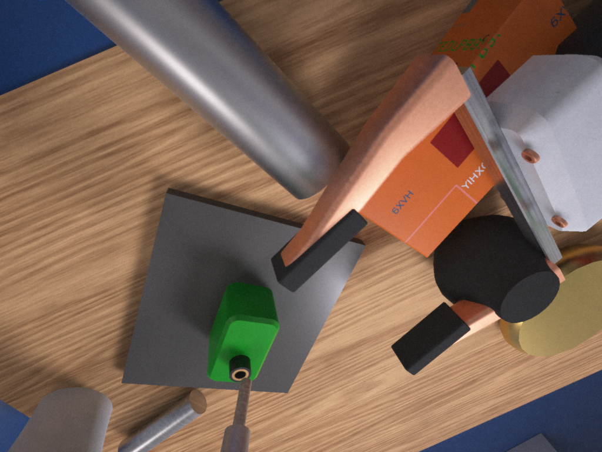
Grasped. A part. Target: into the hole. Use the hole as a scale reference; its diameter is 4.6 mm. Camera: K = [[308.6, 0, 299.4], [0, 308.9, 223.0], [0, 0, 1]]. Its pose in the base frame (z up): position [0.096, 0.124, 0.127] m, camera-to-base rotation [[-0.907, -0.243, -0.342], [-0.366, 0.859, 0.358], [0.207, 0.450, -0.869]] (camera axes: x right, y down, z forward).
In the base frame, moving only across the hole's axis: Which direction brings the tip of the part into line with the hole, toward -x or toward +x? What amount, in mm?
0.9 mm -x
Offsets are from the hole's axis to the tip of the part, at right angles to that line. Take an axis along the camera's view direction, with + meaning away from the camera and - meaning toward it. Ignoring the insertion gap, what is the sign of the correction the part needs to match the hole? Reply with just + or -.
+
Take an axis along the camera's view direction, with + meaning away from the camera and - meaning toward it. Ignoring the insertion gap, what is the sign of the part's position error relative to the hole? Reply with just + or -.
-
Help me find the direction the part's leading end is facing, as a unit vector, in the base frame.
[-0.20, -0.06, -0.98]
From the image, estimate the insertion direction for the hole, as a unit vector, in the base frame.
[0.00, 0.00, -1.00]
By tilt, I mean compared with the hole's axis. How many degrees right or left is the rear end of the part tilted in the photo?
12° left.
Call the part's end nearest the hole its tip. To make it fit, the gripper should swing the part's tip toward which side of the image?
Left
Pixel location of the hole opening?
[240, 374]
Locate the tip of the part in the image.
[246, 380]
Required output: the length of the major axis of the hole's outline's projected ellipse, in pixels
12
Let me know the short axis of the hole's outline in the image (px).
8
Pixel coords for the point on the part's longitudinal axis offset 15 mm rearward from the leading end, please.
[239, 422]
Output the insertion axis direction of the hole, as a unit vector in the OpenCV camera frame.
[-0.21, -0.45, 0.87]
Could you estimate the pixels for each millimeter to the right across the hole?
2.6
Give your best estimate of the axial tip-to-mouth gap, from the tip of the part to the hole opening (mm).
9.4
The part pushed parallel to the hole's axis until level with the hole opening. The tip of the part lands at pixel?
[245, 358]
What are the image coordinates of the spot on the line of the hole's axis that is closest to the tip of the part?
[241, 396]
